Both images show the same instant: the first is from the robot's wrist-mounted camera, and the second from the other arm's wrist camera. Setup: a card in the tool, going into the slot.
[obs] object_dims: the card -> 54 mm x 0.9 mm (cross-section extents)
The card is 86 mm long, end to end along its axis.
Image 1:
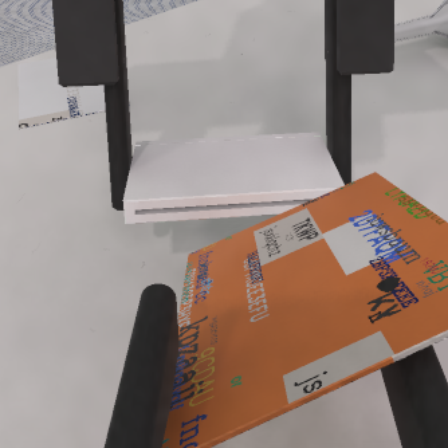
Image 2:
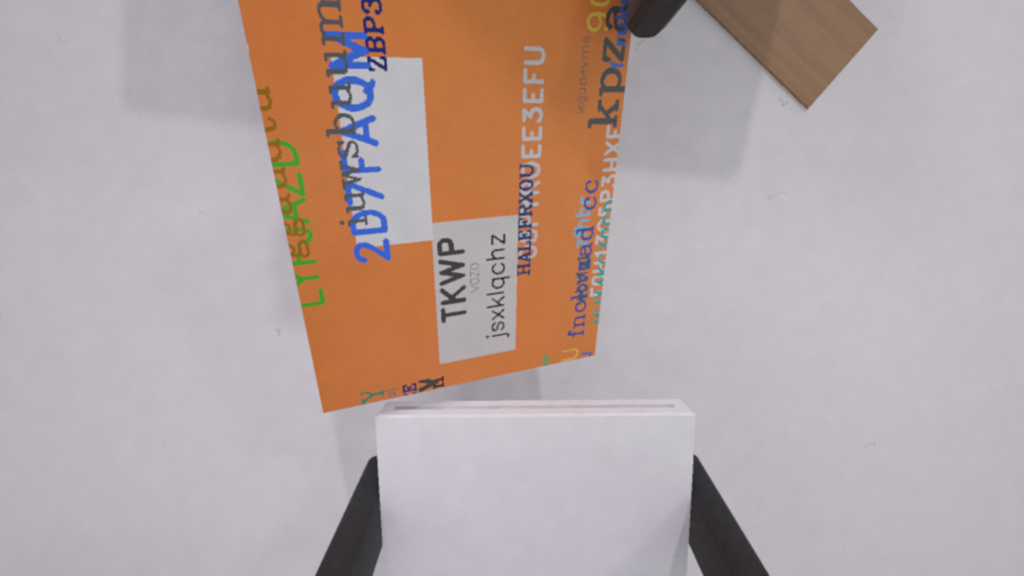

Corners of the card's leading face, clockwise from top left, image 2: (331, 409), (586, 354), (589, 357), (331, 412)
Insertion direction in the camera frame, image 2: [0.01, 0.99, 0.15]
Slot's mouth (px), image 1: (236, 206)
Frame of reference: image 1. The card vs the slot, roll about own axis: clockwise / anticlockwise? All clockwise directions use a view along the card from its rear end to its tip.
Anticlockwise
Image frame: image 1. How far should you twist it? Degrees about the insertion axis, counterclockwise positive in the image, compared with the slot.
-20.8
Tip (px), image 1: (283, 213)
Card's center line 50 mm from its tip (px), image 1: (311, 279)
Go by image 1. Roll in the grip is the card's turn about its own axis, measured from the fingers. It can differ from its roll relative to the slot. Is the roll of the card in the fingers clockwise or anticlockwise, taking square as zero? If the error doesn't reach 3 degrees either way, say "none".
Anticlockwise
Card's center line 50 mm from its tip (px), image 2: (464, 104)
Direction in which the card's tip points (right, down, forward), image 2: [-0.02, 0.90, 0.44]
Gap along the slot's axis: 0.5 cm
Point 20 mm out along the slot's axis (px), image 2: (534, 306)
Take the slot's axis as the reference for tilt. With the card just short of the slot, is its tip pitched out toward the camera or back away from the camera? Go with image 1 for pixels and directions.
Back away from the camera
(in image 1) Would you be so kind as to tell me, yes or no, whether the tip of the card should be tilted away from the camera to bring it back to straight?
No
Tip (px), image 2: (471, 380)
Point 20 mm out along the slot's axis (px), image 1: (241, 248)
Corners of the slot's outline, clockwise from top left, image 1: (137, 209), (332, 197), (332, 202), (138, 214)
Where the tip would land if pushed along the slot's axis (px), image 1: (280, 203)
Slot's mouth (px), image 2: (534, 406)
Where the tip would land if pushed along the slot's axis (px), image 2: (472, 407)
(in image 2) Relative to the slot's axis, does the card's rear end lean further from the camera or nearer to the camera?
Nearer
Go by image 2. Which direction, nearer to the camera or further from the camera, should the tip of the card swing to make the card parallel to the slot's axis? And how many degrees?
Nearer, 17.0 degrees
